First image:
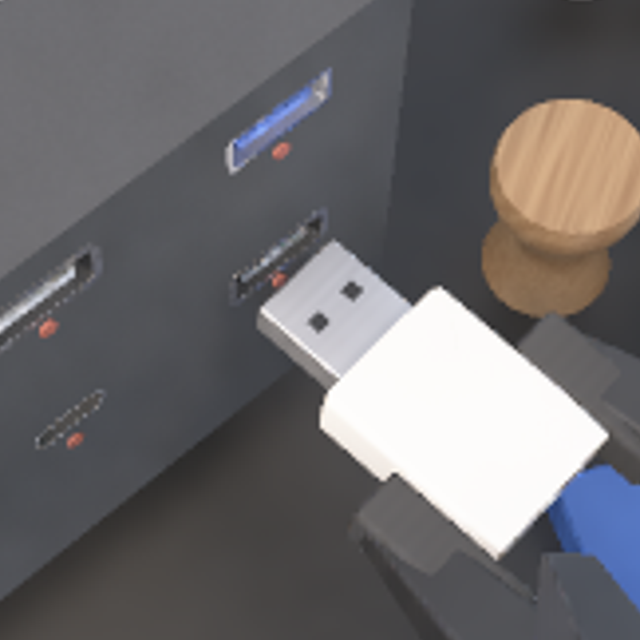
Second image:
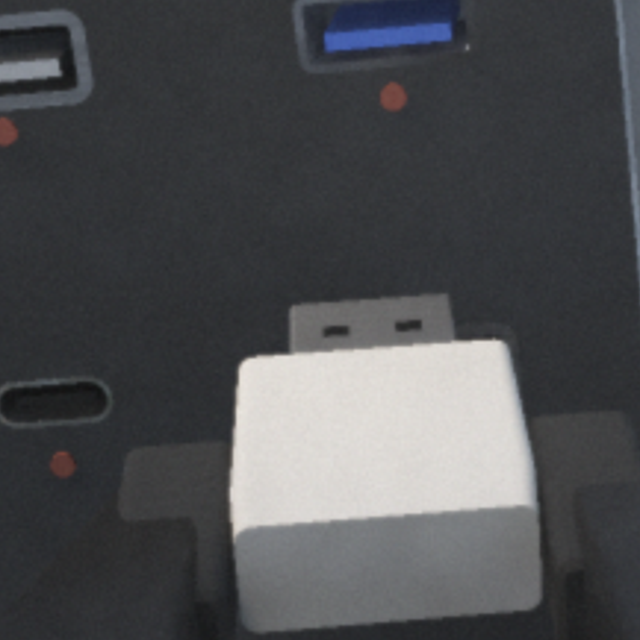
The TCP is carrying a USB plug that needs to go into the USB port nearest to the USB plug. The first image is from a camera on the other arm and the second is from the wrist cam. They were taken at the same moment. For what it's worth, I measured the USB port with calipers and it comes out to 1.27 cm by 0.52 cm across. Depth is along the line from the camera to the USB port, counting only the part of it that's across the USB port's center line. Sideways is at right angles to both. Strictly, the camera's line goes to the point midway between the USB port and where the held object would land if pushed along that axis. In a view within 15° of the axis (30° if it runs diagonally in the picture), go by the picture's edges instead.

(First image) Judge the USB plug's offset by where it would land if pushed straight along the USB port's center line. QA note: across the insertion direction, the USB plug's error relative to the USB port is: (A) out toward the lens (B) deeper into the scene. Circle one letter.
A
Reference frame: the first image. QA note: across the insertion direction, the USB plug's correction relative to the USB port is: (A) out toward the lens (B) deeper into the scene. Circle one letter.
B
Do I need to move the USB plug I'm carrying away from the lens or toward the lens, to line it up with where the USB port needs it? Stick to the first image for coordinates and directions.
I need to move it away from the lens.
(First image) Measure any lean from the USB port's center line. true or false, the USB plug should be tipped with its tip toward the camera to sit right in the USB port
false
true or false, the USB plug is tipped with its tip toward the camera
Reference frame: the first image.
true
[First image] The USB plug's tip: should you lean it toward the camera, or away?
away
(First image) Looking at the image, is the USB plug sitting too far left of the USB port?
Yes
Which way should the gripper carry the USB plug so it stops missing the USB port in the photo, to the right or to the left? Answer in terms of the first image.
It should carry it to the right.
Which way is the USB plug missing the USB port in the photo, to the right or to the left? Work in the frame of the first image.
It's missing it to the left.
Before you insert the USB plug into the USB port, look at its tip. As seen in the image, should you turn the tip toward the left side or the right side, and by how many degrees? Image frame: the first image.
The right side, 5 degrees
